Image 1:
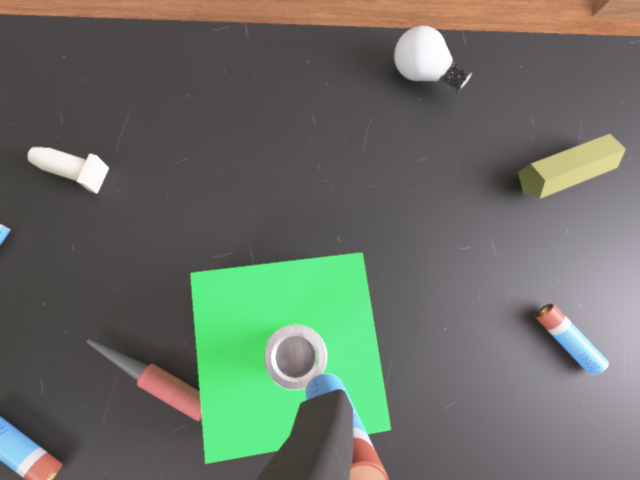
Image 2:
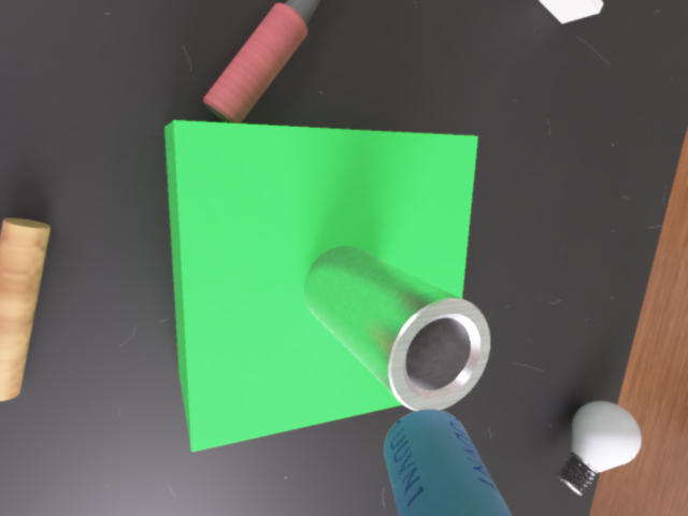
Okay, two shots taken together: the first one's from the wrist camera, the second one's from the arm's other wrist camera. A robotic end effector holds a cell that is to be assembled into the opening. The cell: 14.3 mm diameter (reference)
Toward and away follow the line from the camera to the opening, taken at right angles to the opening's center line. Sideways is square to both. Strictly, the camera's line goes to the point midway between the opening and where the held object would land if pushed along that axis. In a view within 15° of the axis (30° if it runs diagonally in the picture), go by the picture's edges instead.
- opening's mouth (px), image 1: (295, 356)
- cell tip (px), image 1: (324, 391)
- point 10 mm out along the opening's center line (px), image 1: (297, 358)
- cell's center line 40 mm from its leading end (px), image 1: (351, 463)
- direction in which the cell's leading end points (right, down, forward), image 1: [-0.17, -0.12, 0.98]
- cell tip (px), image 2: (425, 444)
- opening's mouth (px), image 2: (443, 357)
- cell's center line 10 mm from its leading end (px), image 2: (442, 489)
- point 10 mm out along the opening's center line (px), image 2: (475, 380)
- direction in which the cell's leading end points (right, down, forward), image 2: [-0.08, -0.25, 0.97]
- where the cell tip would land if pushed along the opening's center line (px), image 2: (386, 403)
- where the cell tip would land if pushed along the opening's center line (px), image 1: (319, 387)

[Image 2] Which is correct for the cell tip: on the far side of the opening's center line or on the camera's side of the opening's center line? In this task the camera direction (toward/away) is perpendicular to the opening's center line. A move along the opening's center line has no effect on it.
camera's side

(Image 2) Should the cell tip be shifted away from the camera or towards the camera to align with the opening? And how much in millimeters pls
away, 4 mm

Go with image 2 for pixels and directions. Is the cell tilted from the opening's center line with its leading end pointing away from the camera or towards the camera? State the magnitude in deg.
away, 14°

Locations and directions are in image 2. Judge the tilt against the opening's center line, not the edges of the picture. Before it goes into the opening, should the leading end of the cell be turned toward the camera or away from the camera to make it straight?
toward

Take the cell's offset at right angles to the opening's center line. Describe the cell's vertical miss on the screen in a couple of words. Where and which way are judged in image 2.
Too far down

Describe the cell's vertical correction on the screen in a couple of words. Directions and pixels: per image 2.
Move it up
